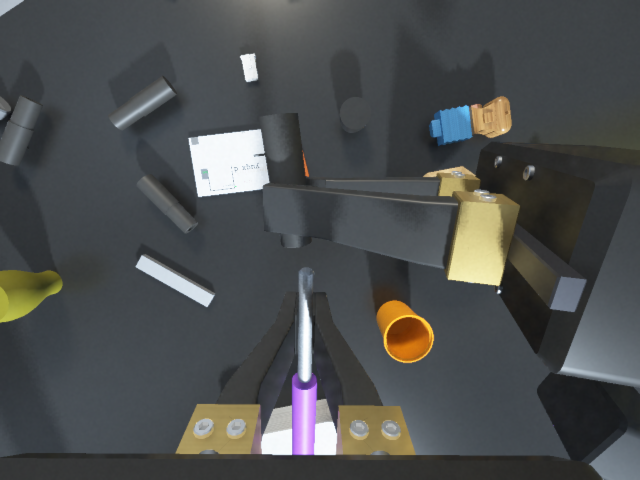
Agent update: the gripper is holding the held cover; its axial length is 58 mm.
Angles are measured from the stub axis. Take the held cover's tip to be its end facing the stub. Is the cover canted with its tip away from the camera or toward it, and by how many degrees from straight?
Tip toward the camera, 2°
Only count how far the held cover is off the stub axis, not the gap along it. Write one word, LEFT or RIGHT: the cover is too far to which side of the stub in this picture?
LEFT
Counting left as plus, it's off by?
4.9 mm
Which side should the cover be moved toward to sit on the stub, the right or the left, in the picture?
right
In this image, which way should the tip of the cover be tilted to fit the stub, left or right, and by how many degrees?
Left, 8 degrees
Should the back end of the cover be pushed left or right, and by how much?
Right, 8°
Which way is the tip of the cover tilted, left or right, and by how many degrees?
Right, 8 degrees
